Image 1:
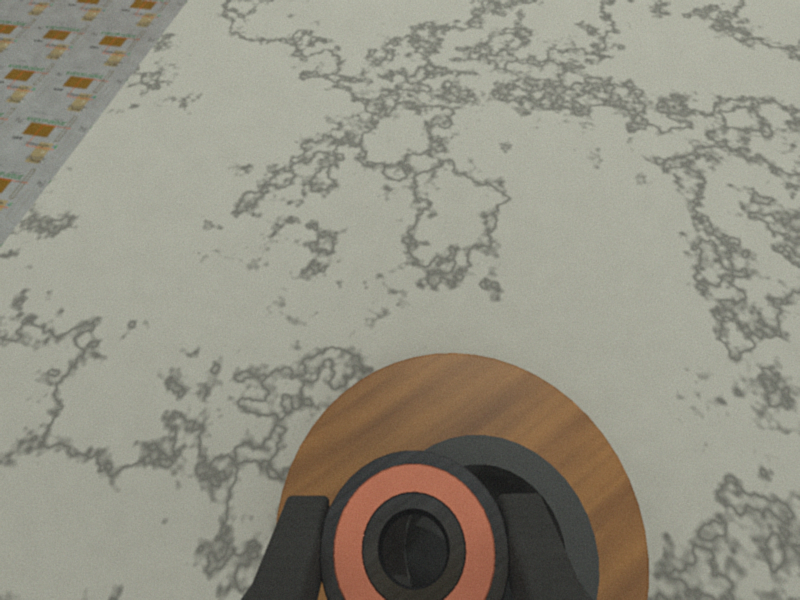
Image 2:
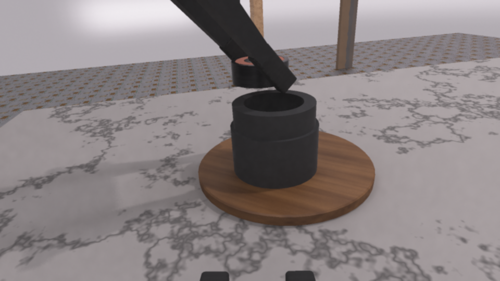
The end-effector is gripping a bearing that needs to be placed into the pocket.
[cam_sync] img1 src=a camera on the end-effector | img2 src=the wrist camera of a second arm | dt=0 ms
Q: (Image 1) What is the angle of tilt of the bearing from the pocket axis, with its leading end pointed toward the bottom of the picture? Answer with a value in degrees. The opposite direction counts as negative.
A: 0
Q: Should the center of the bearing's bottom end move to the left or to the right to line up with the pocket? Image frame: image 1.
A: right
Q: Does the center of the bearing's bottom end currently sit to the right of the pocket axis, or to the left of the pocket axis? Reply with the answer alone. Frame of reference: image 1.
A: left
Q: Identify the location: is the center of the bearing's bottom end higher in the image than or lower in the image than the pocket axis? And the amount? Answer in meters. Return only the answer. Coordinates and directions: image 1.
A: lower, 0.0006 m
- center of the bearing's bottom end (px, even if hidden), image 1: (414, 549)
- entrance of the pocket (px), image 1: (484, 547)
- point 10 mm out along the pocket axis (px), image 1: (489, 546)
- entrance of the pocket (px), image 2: (273, 101)
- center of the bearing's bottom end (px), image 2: (260, 80)
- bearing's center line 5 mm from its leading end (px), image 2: (260, 72)
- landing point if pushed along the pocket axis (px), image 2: (261, 95)
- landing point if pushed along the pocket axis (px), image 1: (415, 550)
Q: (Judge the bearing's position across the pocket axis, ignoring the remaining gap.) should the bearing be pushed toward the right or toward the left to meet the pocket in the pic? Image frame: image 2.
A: toward the right
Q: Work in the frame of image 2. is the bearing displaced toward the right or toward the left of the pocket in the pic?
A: toward the left
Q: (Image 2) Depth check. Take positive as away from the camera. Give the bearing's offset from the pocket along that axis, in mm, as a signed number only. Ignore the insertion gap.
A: +13.0
